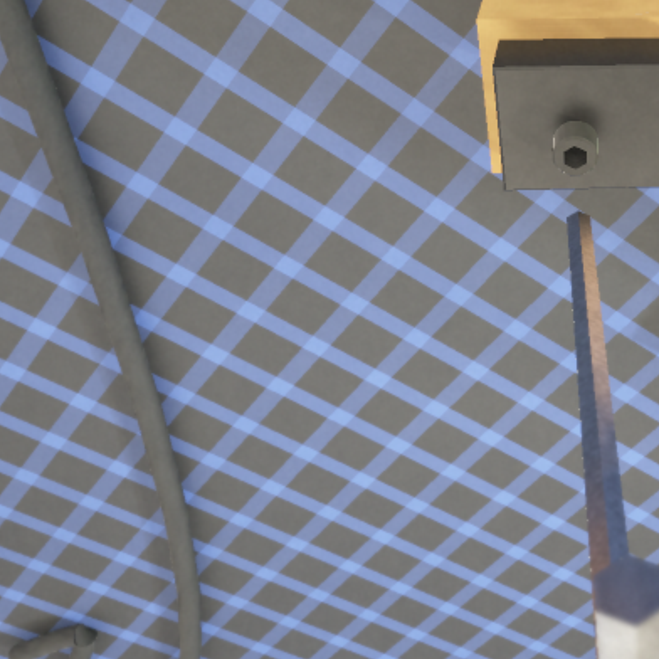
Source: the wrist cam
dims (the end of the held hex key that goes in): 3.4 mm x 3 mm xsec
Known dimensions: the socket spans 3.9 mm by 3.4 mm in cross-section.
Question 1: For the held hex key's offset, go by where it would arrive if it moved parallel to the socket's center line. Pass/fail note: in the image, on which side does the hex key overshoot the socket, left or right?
Right

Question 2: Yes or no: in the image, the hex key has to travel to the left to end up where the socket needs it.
Yes

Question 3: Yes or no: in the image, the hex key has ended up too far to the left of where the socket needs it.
No

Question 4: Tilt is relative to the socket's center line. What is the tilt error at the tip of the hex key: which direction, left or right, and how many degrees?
Left, 4°

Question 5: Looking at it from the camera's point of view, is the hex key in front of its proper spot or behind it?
front

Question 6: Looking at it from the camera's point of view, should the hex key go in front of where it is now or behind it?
behind

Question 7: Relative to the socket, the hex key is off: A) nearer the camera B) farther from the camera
A

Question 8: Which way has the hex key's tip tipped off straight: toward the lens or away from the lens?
Away from the lens, by 5°.

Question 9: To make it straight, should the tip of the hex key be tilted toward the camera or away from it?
The tip should be tilted 5° toward the camera.
